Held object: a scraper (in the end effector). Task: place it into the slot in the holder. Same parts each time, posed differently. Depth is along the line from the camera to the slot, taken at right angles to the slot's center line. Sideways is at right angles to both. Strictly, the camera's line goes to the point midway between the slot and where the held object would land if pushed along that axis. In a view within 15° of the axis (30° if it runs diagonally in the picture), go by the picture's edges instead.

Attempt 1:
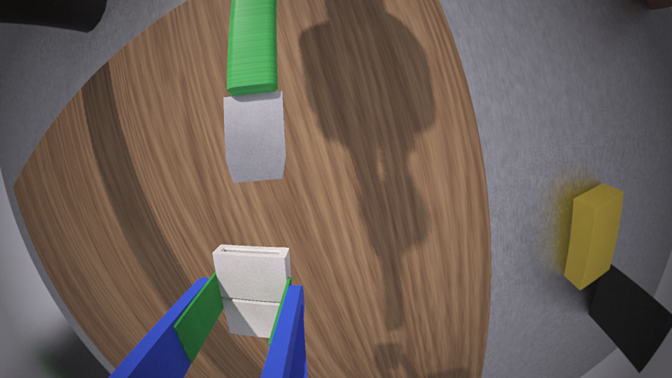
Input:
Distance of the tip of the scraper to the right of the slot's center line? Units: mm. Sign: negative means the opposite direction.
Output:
5
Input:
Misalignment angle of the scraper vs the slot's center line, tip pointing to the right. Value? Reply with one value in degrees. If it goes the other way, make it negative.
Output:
2
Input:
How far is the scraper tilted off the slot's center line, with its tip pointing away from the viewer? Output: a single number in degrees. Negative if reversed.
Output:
-7
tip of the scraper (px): [257, 180]
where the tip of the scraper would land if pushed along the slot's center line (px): [262, 251]
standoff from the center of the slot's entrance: 27 mm

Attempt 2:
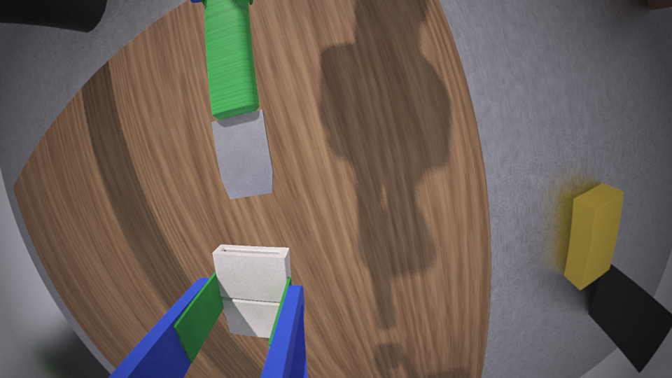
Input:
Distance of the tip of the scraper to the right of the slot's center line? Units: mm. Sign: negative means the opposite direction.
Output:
2
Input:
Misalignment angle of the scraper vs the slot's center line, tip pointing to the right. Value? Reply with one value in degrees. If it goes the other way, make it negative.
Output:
8
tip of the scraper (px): [250, 195]
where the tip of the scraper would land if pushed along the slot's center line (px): [254, 243]
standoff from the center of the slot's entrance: 20 mm

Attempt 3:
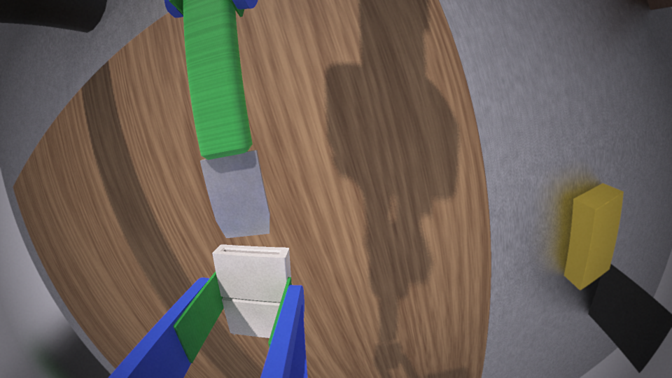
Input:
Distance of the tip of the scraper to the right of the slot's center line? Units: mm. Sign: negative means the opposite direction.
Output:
0
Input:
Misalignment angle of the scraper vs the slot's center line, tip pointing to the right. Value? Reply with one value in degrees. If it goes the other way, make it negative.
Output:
9
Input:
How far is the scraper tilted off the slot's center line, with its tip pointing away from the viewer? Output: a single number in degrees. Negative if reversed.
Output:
5
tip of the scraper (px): [247, 235]
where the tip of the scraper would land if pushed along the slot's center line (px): [248, 249]
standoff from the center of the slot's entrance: 6 mm

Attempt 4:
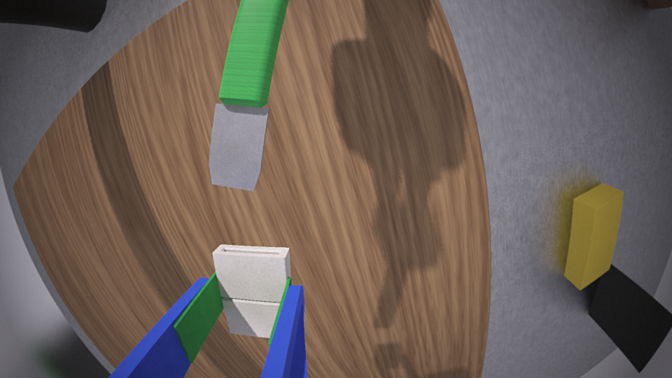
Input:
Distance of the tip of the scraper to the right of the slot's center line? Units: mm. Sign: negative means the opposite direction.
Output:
-5
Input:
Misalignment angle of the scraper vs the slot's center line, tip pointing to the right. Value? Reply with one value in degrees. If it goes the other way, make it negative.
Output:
-8
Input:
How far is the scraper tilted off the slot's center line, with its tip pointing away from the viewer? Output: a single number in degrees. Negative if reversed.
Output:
4
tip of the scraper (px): [232, 187]
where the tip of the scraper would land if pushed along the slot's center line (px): [238, 244]
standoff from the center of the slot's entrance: 24 mm

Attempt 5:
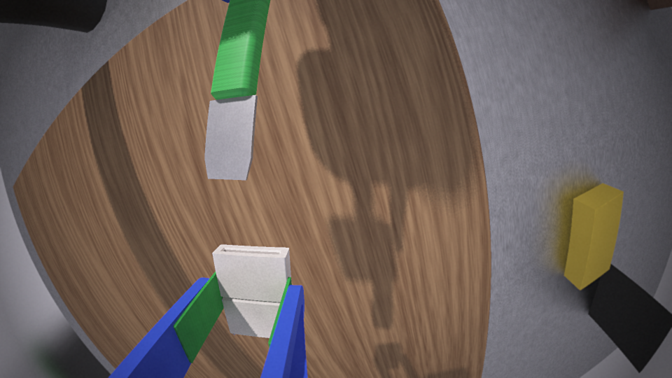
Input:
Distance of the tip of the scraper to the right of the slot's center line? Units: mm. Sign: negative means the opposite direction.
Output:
-7
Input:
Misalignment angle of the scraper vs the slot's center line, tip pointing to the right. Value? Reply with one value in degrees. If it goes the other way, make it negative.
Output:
-5
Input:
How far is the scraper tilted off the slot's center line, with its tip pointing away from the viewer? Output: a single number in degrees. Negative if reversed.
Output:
-7
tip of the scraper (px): [226, 179]
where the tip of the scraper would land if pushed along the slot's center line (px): [233, 246]
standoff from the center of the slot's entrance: 27 mm

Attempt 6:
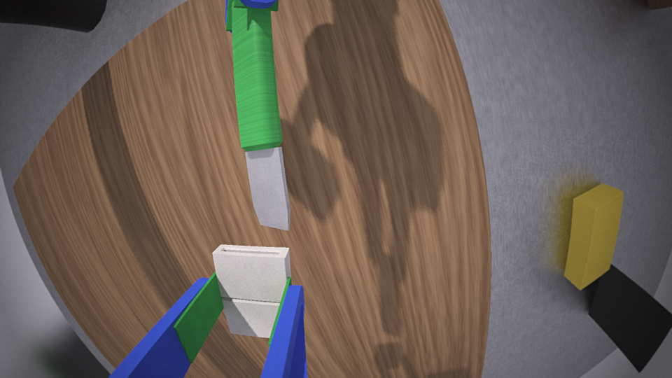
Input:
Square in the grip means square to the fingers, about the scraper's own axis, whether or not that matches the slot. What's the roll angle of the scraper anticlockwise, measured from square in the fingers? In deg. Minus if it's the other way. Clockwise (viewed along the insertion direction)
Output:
22
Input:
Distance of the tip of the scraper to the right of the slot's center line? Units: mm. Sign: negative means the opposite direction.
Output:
10
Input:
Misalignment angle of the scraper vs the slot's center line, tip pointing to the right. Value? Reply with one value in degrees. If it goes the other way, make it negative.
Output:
6
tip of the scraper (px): [274, 227]
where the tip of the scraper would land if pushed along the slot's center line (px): [275, 242]
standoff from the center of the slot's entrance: 7 mm

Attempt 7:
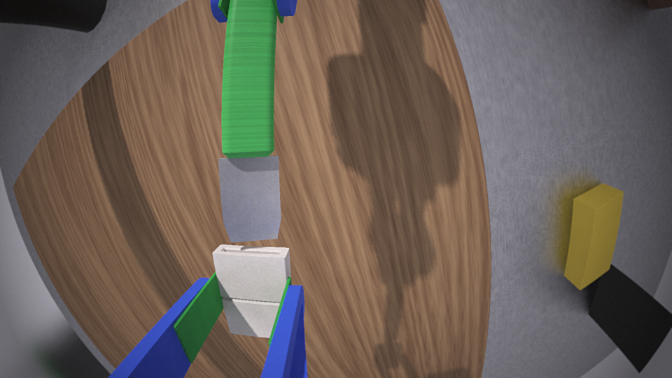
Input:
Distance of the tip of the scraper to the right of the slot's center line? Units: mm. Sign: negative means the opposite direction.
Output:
2
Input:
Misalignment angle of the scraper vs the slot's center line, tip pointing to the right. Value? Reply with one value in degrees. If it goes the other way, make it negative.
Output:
0
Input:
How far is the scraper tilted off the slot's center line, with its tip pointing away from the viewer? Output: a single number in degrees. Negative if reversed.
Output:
0
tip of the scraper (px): [254, 240]
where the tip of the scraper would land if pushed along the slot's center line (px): [255, 250]
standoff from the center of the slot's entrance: 4 mm

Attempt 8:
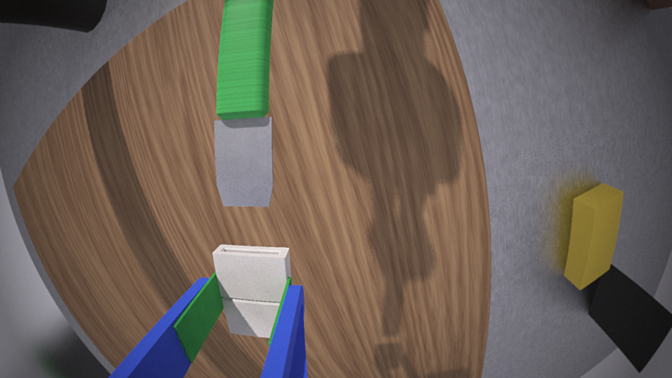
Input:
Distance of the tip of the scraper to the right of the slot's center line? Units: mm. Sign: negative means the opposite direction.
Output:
0
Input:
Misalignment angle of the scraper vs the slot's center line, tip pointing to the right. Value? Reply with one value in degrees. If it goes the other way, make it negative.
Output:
0
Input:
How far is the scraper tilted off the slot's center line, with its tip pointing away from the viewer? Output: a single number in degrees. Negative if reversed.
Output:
0
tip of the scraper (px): [245, 206]
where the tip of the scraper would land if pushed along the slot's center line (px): [250, 250]
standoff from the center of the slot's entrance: 18 mm
